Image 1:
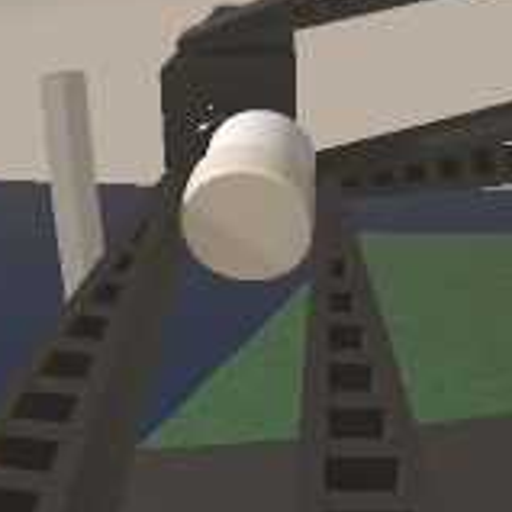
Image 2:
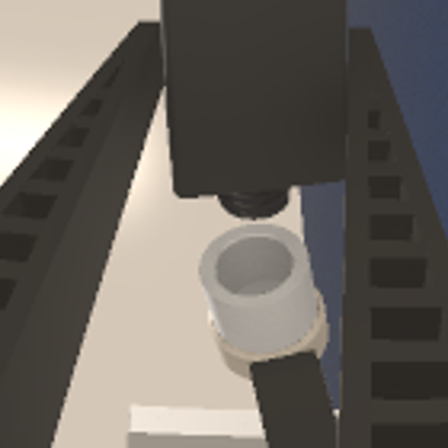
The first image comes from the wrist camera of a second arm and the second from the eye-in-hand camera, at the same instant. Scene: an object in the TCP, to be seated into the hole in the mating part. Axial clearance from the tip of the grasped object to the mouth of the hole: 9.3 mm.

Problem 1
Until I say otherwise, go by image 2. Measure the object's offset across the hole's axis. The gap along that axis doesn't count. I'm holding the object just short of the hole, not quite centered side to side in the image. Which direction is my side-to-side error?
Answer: Rightward.
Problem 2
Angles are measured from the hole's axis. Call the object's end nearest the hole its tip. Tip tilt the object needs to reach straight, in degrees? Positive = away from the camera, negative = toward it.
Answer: +3°
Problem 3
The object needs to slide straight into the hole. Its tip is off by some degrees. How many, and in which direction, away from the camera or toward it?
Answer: 3 degrees, toward the camera.
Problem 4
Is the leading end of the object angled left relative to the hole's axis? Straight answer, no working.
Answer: yes
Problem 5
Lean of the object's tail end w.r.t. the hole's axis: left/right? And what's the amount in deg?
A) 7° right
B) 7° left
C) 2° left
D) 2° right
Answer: A
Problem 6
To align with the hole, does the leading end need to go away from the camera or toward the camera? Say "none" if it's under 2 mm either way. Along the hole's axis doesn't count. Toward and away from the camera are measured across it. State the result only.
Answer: toward
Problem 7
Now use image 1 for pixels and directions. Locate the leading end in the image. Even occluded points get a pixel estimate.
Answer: (223, 151)
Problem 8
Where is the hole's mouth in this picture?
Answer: (262, 158)
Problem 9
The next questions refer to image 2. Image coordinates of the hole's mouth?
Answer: (253, 263)
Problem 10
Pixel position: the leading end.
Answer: (254, 197)
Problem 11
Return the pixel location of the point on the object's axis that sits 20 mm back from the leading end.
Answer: (251, 123)
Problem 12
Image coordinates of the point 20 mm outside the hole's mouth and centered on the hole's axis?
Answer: (237, 199)
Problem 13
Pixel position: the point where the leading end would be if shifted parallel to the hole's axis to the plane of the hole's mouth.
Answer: (260, 226)
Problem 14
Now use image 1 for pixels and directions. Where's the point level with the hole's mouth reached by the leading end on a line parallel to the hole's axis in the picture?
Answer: (216, 170)
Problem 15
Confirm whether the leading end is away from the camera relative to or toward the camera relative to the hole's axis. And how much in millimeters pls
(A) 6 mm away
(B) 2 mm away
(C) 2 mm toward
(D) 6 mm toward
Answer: A
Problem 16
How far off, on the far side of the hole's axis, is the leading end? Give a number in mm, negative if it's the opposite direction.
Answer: 6
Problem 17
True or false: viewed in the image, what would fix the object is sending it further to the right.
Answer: True
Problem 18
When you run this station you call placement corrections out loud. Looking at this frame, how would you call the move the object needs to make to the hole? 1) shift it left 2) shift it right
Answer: 2
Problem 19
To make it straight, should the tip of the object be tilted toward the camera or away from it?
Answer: The tip should be tilted 8° away from the camera.
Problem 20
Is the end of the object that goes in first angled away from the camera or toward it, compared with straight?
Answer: toward
